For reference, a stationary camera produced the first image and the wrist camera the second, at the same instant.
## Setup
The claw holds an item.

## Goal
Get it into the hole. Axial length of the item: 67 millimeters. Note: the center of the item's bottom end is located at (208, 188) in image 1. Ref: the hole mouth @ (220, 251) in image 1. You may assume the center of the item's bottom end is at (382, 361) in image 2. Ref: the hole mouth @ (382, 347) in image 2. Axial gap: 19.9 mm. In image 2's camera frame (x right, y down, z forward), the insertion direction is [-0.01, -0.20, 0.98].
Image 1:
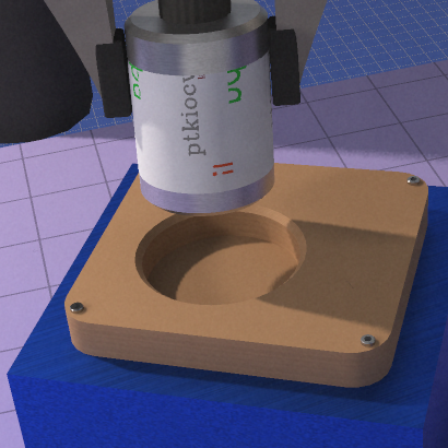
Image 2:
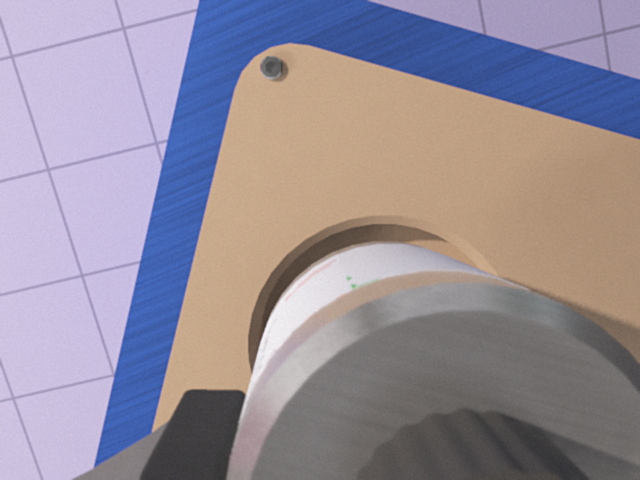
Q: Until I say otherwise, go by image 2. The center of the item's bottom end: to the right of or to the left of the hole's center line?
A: Left

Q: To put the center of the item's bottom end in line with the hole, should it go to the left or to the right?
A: Right

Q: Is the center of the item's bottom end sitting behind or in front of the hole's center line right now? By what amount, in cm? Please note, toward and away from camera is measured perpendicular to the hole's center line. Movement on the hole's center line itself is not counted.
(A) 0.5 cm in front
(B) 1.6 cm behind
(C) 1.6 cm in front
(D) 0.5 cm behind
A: A

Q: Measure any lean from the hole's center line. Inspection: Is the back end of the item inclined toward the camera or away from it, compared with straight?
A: The back end is inclined 7° toward the camera.

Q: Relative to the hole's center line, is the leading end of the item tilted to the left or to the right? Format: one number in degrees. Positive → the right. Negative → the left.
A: -3
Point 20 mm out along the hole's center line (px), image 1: (214, 197)
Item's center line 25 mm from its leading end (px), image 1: (202, 111)
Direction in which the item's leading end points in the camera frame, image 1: [0.08, 0.86, 0.50]
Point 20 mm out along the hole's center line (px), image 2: (394, 390)
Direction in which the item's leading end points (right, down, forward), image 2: [-0.03, -0.07, 1.00]
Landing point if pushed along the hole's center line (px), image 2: (372, 323)
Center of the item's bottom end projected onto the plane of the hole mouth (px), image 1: (213, 242)

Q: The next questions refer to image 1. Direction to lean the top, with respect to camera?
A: Toward the camera.

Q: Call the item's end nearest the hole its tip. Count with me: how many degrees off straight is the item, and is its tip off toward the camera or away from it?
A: 7 degrees, toward the camera.
